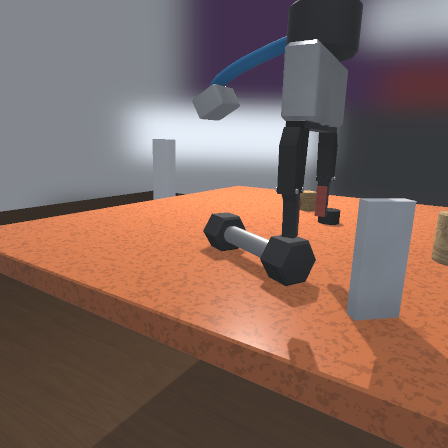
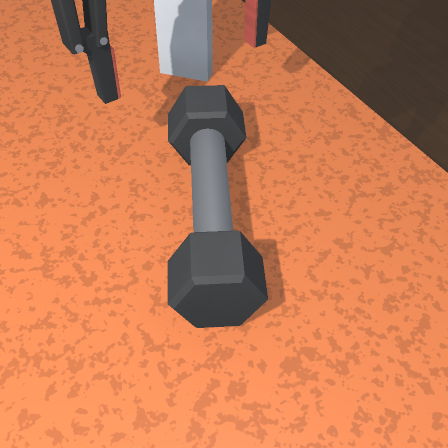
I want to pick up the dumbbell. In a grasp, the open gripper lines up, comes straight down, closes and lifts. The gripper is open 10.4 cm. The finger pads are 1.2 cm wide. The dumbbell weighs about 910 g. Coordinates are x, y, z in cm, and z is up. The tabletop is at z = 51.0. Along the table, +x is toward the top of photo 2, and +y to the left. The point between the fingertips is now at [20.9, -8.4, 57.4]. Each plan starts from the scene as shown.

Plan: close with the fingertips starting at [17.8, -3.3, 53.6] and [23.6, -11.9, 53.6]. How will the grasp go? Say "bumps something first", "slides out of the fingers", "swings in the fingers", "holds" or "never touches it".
slides out of the fingers

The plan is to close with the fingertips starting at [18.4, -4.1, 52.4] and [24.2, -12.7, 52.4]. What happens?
It slips out as the fingers close.
